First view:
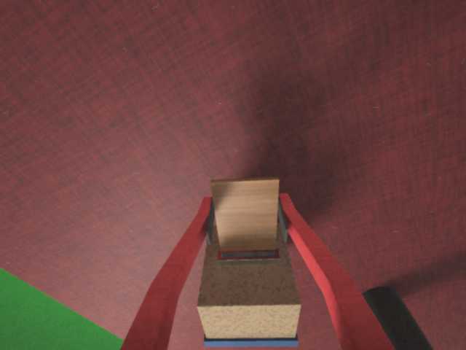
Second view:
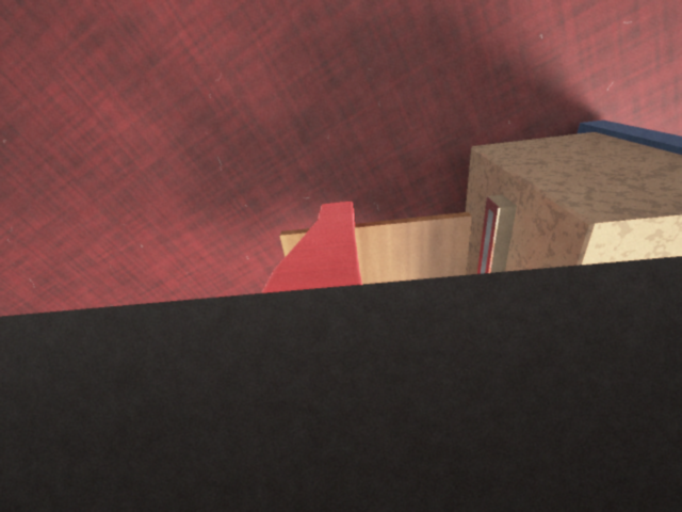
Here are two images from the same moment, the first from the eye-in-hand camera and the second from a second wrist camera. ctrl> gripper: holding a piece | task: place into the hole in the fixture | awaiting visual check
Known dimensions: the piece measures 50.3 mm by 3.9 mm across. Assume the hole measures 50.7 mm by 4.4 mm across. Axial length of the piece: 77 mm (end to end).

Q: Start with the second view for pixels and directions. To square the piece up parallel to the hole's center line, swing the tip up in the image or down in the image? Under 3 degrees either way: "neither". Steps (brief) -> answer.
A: Tip at (465, 267)
30 mm back along its center line: (395, 273)
If it were straight, that would be at (395, 273)
The difference has a component of 0.0 px down in the image
At about 2.27 px/mm, that's 0.0 / 2.27 = 0.0 mm
Its back end leans asin(0.0 / 30) = 0° that way
=> neither

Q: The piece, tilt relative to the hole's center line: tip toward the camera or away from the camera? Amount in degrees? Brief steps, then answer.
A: If it were straight, the piece would be seen about 73° from end-on
It's seen about 73° from end-on
Its back end leans 73 - 73 = 0°
=> 0 degrees

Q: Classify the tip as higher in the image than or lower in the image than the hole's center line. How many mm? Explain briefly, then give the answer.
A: Tip at (465, 267), hole at (483, 265)
Gap along the axis ≈ 7.9 mm
Pushed straight in, it lands at (483, 265)
Its miss has a component of 0.3 px down in the image
Scale that way ≈ 2.32 px/mm
Offset = 0.3 / 2.32 = 0.1 mm
=> Lower, 0.1 mm

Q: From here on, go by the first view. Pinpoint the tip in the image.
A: (247, 248)

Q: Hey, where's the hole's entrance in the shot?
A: (248, 254)

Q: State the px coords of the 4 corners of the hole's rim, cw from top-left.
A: (221, 253), (274, 251), (275, 255), (221, 257)

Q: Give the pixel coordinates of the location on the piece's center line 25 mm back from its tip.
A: (246, 229)

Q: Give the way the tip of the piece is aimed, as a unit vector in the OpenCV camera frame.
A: [0.07, 0.85, 0.53]

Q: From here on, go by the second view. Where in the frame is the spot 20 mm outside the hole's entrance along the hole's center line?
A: (436, 269)

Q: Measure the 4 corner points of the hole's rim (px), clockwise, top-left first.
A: (488, 208), (493, 213), (479, 313), (475, 306)

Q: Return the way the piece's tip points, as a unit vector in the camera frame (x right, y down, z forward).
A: [0.99, -0.09, -0.07]

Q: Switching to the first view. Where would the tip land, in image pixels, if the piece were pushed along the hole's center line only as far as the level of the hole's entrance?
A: (248, 254)
